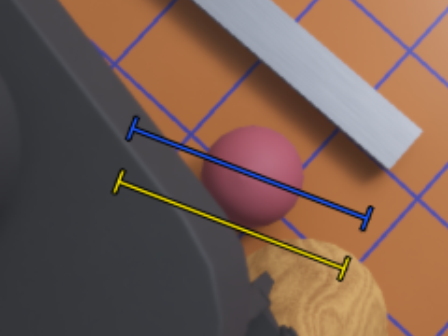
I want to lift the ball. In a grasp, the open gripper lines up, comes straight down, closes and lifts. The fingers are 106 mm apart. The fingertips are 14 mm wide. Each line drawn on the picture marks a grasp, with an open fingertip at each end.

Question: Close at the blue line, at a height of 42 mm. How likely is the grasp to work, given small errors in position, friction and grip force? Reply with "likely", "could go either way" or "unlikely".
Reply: unlikely
